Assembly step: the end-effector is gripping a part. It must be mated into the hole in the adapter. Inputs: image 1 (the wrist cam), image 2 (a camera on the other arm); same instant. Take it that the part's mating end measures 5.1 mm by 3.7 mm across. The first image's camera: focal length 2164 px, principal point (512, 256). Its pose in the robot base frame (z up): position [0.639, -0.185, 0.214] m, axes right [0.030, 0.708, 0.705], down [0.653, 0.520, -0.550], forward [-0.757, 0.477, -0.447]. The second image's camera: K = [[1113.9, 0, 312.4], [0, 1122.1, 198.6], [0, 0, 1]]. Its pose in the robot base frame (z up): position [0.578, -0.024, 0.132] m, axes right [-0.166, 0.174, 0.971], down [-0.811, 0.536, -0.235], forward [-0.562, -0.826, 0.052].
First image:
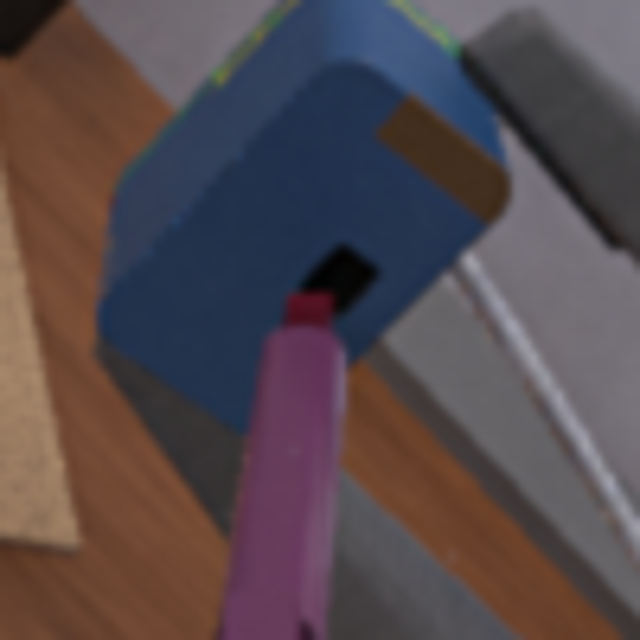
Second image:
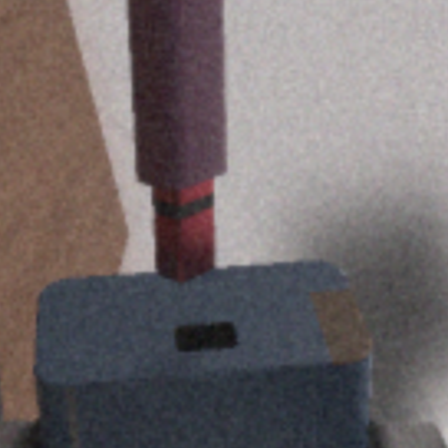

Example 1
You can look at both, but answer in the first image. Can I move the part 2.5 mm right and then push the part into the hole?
No. Tilt the part's tail end 4° right and 4° to the far side, pivoting on its tip. Roll it 42° clockwise, as seen from its tail end. Then make that move, and push it straight in.
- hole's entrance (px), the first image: (339, 281)
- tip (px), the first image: (310, 321)
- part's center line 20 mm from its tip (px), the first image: (295, 445)
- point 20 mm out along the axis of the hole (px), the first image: (348, 412)
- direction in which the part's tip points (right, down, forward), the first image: [-0.03, -0.41, 0.91]
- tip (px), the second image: (186, 270)
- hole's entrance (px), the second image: (205, 336)
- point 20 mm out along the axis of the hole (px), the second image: (201, 151)
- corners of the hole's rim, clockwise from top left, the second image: (174, 326), (232, 321), (237, 346), (177, 351)
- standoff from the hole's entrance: 6.5 mm
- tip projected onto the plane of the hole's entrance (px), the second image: (187, 327)
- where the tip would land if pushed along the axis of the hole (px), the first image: (308, 281)

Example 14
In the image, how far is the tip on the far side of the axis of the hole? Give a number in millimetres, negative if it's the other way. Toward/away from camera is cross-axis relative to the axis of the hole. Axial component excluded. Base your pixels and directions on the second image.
+1.8
